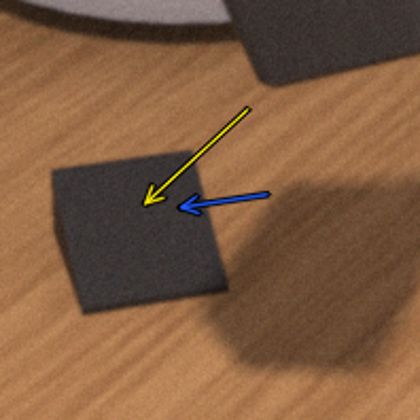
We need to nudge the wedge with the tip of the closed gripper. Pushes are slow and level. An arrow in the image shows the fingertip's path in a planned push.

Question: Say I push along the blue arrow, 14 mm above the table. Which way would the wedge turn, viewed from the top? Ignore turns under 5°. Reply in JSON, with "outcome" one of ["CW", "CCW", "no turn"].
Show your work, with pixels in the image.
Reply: The push goes from (267, 194) to (181, 207).
In the image, it goes mostly left.
The center of mass is at (134, 229). Projected to the push's height, it's at (134, 213).
The push's line passes through the center of mass.
Pushing left, through the center of mass, slides it with almost no turn.
Answer: {"outcome": "no turn"}
